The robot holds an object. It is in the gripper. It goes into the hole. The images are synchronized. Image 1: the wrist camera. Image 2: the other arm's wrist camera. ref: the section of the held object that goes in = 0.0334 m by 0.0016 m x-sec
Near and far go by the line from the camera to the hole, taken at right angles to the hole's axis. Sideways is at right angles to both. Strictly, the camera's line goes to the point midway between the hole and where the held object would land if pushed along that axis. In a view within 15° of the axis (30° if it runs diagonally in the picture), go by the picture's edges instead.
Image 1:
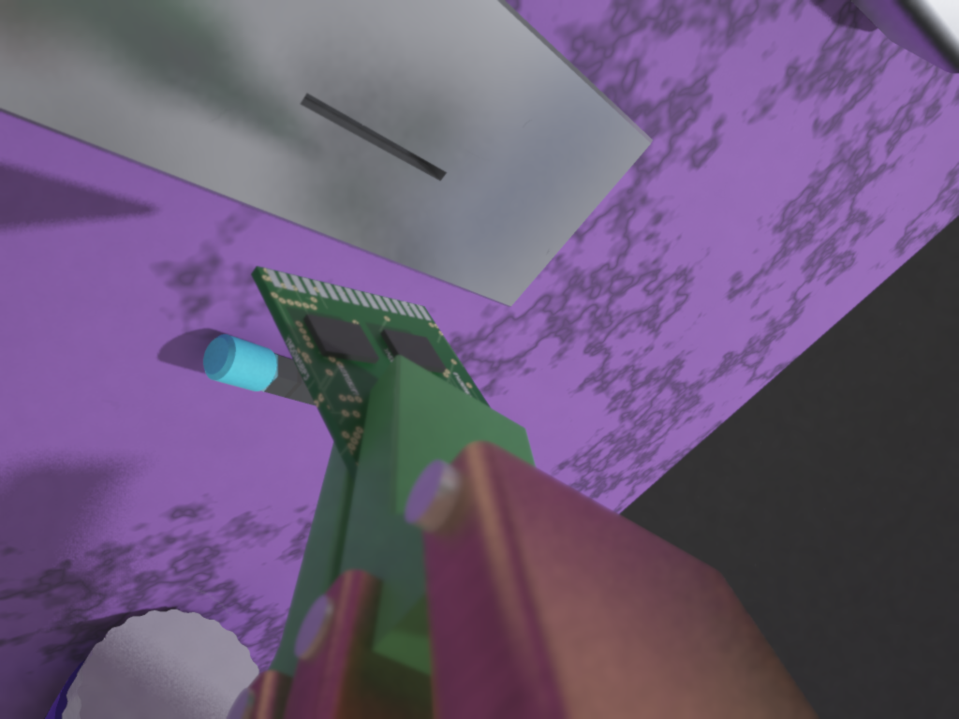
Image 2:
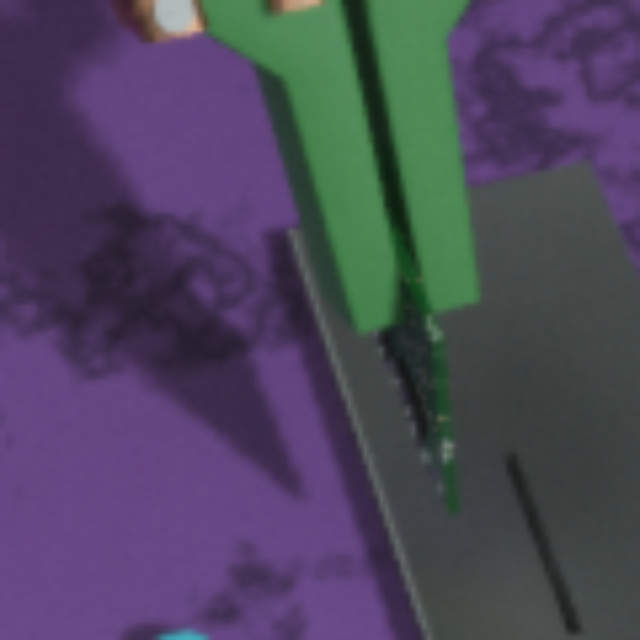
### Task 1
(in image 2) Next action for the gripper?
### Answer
Swing the object's tail end 3° away from the viewer, pivoting on its leading end. Turn it 3° clockwise, as seen from its tail end. Move the object 18 mm to the right and 4 mm toward the viewer. Then push it straight in.
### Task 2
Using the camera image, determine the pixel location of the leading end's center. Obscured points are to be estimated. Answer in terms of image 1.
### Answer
(347, 291)
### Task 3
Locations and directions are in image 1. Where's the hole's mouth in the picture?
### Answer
(380, 141)
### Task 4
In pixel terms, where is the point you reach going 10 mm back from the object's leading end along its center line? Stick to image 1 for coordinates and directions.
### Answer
(373, 336)
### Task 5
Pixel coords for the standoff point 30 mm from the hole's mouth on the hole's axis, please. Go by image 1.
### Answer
(462, 243)
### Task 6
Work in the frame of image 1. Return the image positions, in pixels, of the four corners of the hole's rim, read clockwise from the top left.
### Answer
(306, 92), (447, 172), (440, 181), (299, 104)
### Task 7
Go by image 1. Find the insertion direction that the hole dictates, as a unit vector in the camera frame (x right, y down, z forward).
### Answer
[-0.49, -0.68, 0.54]
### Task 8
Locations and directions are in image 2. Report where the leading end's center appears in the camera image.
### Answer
(414, 419)
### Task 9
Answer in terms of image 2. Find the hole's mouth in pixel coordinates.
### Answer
(541, 540)
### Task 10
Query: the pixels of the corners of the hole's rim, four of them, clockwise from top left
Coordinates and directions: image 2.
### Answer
(501, 453), (514, 450), (583, 632), (569, 635)
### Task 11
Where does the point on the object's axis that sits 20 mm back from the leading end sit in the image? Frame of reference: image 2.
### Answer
(404, 335)
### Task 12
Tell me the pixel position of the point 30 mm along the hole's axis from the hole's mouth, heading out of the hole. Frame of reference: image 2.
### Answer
(546, 422)
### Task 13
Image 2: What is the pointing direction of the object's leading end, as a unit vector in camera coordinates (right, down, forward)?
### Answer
[0.05, 0.43, 0.90]
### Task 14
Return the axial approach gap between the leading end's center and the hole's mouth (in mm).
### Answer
26 mm
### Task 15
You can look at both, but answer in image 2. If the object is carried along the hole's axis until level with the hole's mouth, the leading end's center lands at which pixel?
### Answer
(418, 520)
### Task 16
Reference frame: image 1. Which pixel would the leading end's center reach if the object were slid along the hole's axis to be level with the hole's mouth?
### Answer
(289, 198)
